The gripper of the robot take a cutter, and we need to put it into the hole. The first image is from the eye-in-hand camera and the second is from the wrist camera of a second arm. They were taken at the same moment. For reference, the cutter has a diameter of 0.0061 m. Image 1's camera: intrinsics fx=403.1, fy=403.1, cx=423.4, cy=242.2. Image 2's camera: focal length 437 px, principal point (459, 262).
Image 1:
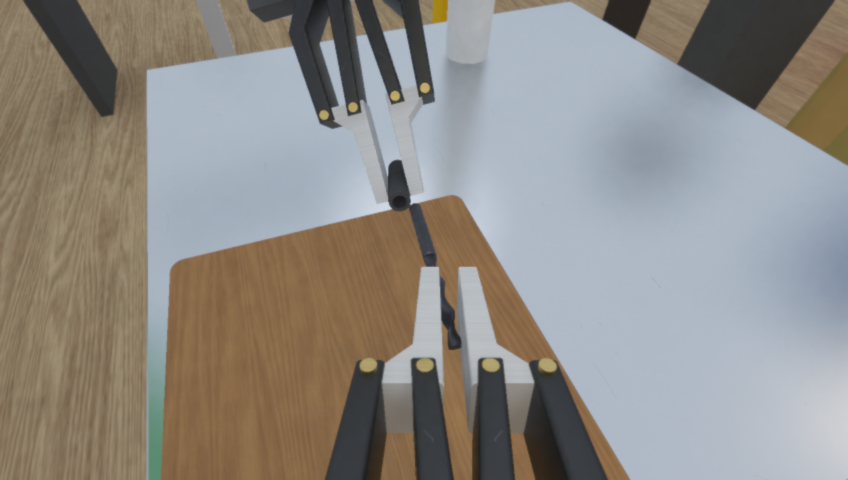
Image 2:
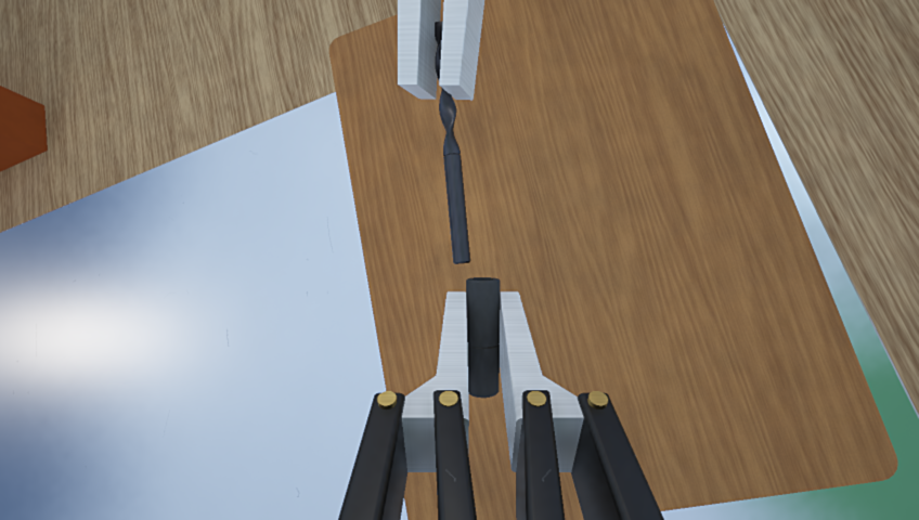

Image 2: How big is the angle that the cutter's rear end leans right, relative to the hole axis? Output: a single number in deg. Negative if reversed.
-6
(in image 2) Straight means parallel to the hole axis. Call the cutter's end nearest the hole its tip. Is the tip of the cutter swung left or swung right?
It's swung right.
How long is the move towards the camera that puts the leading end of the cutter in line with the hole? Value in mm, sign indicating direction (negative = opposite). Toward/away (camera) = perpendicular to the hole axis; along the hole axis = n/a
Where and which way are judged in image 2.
1.8
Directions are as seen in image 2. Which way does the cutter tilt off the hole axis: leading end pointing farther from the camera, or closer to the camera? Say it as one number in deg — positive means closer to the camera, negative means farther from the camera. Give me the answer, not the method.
6
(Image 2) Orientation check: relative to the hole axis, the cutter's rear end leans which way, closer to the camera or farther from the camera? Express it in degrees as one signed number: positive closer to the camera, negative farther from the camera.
-6
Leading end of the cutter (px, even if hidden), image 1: (414, 207)
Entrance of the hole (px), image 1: (399, 202)
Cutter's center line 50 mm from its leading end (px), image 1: (436, 277)
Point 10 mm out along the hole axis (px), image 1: (400, 212)
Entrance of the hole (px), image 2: (483, 279)
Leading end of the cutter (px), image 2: (462, 263)
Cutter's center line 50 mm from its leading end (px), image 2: (448, 119)
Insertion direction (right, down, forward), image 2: [0.00, 1.00, 0.09]
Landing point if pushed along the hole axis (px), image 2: (462, 278)
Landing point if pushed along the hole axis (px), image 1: (414, 202)
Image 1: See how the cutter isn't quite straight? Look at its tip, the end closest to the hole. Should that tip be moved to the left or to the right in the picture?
Right
